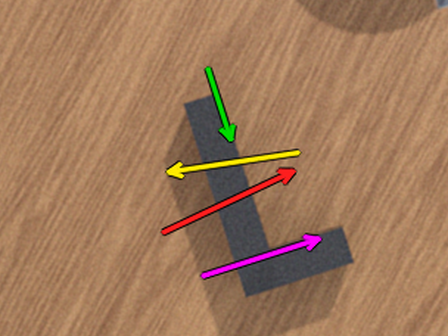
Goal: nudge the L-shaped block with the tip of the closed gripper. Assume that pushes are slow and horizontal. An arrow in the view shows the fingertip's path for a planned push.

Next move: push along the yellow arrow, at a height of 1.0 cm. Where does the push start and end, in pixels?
From (298, 152) to (169, 172)

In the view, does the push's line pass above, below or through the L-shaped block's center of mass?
Above it

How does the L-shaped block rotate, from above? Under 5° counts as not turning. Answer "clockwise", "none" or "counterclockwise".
counterclockwise
